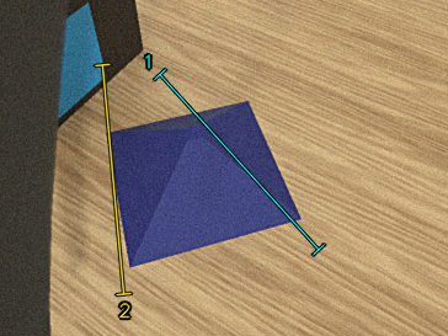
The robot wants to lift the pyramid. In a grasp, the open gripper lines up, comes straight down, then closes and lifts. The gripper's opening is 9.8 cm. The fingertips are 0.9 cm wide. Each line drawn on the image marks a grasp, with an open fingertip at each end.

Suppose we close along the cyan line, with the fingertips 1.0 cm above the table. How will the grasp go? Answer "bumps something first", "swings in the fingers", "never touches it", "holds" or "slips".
slips
